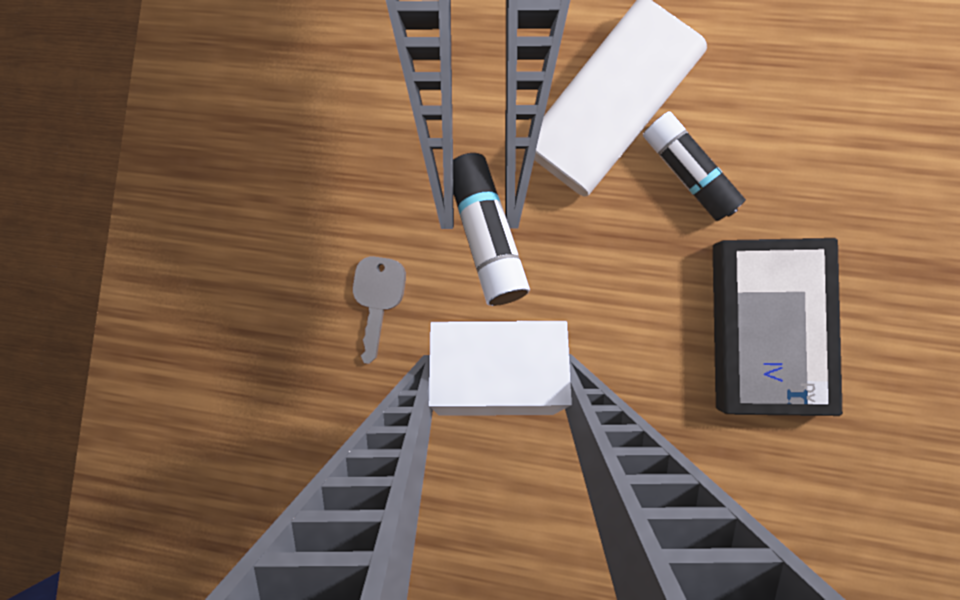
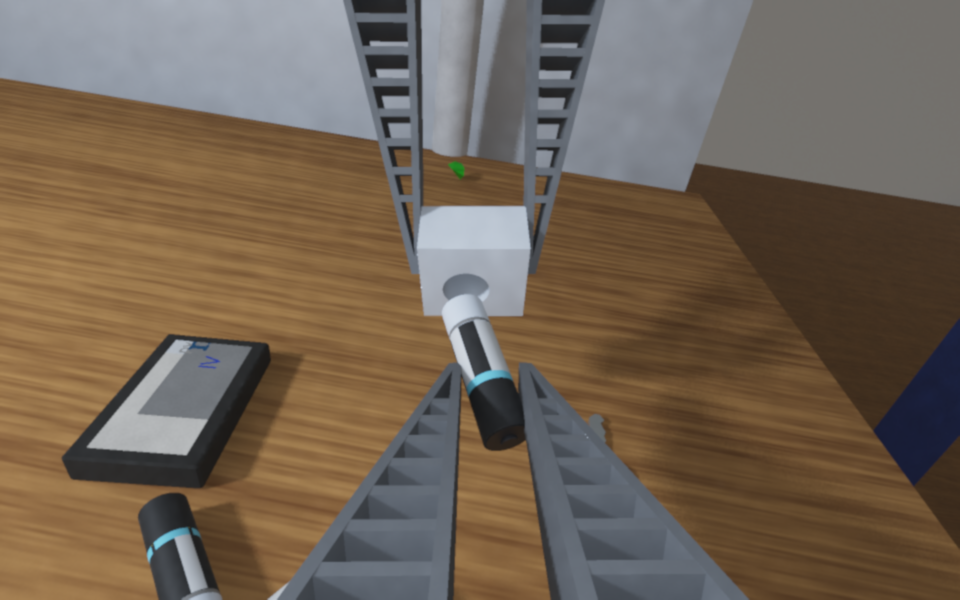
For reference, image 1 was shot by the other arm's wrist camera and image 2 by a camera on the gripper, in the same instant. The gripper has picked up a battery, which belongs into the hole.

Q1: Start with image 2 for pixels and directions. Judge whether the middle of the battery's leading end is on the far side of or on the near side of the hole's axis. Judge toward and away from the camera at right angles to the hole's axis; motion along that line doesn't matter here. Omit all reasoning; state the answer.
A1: near side

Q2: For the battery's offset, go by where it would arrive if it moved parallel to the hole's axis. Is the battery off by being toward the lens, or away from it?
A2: Toward the lens, 3.6 mm.

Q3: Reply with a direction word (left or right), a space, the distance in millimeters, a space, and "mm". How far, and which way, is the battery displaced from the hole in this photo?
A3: left 1.3 mm

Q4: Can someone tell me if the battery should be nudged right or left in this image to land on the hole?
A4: It should be nudged right.

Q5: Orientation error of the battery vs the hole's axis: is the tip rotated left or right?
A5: left

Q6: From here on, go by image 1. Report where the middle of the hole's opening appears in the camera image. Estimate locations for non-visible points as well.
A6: (505, 337)

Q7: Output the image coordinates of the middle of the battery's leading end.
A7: (508, 298)

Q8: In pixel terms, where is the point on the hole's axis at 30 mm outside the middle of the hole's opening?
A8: (503, 249)

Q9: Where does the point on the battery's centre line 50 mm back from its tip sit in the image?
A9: (465, 164)

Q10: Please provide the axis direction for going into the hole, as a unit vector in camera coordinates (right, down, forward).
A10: [0.01, 0.96, -0.29]

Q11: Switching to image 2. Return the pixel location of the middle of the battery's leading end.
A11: (462, 308)

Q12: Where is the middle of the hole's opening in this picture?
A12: (466, 290)

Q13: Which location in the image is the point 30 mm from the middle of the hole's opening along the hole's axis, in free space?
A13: (465, 357)

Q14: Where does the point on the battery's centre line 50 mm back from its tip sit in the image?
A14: (508, 438)

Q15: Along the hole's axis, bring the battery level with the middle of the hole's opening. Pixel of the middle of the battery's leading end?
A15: (462, 283)

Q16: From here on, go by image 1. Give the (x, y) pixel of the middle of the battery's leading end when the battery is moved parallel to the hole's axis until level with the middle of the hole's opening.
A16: (509, 335)

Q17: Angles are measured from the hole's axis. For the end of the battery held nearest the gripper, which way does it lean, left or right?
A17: left

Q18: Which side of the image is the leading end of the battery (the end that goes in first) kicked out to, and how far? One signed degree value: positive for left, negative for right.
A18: -16°
